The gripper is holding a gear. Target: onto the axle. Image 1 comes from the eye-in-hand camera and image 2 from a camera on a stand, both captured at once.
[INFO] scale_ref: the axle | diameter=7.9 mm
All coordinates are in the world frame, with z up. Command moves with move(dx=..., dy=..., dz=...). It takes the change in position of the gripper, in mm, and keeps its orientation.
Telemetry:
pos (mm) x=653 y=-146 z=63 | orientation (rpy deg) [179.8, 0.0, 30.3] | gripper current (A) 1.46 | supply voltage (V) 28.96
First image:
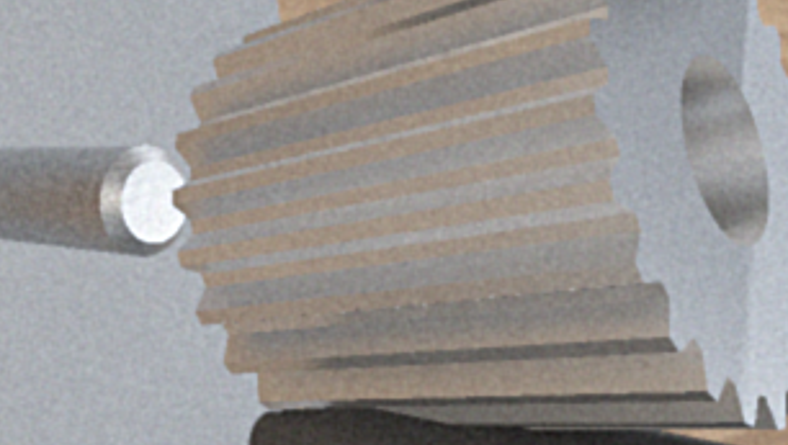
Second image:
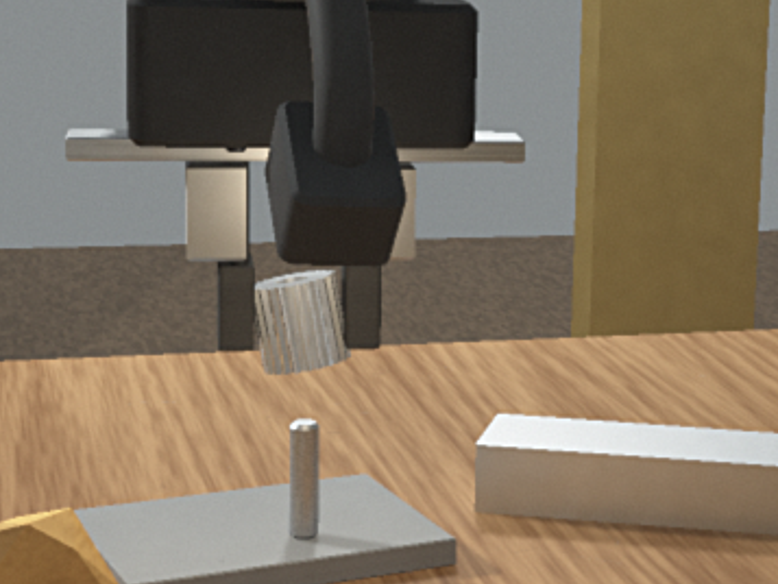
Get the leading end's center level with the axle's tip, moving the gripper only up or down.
move(dx=0, dy=0, dz=-16)
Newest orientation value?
[179.8, 0.0, 30.3]
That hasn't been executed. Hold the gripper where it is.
move(dx=0, dy=0, dz=0)
